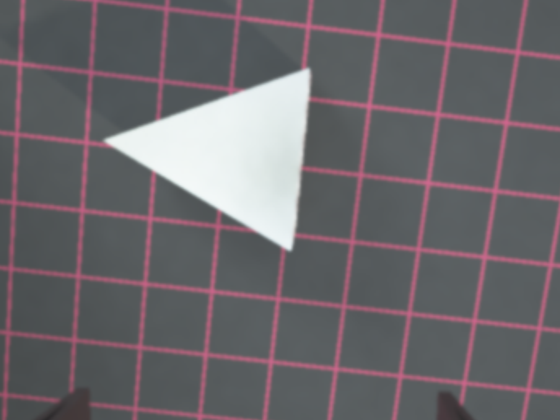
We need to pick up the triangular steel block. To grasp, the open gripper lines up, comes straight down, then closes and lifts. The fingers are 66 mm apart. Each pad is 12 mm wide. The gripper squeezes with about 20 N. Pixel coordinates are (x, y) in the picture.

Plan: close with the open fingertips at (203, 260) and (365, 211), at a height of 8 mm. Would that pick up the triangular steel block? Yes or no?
No
